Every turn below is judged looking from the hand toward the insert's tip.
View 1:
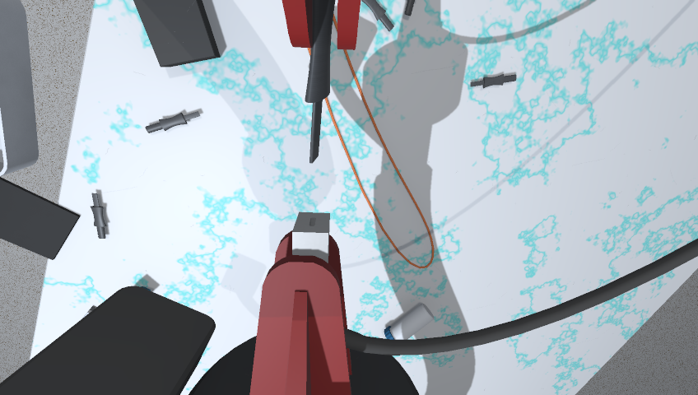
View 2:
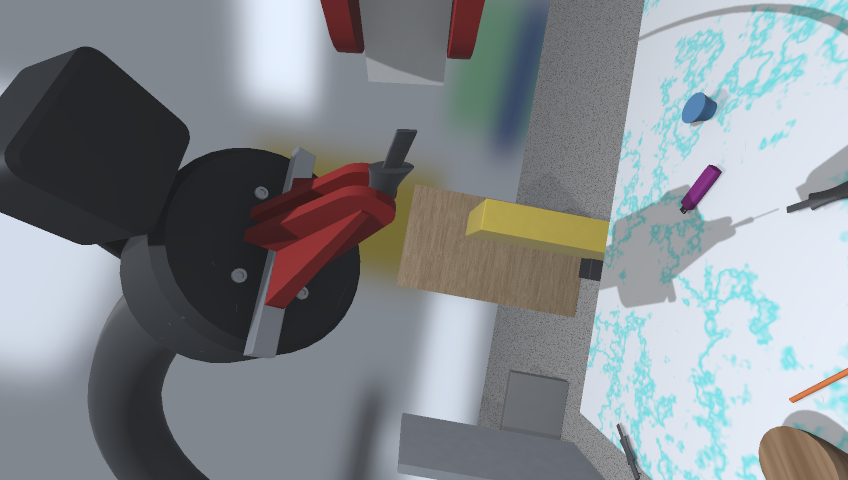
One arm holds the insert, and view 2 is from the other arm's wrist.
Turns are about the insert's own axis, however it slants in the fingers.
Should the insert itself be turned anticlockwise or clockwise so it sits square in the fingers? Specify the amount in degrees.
Anticlockwise, 15°
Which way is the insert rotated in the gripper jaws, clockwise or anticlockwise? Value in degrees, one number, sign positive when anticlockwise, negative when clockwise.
-15
